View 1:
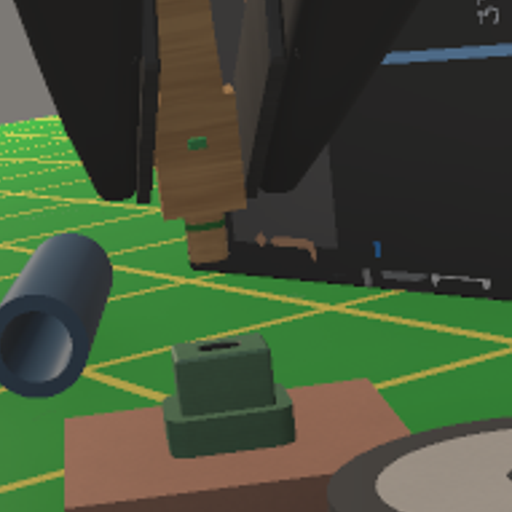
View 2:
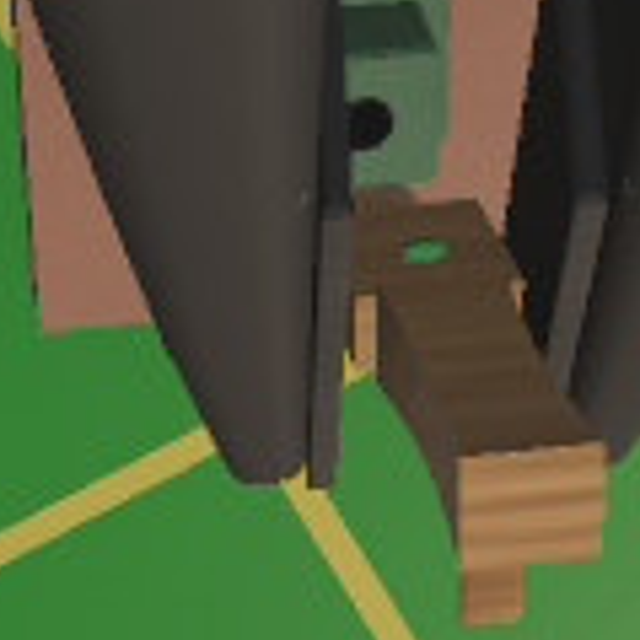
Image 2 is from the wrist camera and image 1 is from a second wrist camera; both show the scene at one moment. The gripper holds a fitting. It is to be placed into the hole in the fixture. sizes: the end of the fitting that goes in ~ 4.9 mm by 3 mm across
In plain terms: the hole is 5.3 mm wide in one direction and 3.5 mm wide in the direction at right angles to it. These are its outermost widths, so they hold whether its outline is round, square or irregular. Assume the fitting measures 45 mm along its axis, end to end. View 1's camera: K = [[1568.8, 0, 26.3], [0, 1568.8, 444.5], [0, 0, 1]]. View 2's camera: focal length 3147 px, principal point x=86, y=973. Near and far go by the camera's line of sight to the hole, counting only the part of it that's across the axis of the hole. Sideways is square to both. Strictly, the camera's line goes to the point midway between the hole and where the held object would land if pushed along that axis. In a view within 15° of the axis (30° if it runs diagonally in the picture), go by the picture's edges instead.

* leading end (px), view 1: x=209, y=258
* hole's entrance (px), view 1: x=219, y=345
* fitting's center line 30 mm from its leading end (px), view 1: x=180, y=12
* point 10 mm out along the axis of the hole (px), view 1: x=210, y=267
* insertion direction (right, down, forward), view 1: [0.14, 0.95, 0.27]
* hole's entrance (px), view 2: x=352, y=125
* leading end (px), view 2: x=379, y=206
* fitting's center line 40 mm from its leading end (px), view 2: x=510, y=464
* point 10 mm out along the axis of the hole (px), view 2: x=376, y=197
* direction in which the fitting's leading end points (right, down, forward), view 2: [-0.10, -0.55, 0.83]
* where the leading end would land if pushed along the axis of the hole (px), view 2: x=351, y=125
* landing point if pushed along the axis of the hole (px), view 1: x=219, y=345

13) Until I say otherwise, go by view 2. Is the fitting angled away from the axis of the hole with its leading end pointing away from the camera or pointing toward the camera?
away

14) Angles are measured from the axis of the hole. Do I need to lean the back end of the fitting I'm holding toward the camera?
No.

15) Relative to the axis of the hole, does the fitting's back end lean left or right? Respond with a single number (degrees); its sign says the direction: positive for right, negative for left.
+3.1

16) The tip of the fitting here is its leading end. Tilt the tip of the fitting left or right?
Right

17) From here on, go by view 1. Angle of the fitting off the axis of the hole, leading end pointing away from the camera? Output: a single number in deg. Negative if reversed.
+8.3

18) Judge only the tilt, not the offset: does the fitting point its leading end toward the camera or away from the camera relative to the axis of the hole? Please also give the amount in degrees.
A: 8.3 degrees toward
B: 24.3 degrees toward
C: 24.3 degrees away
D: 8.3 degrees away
D
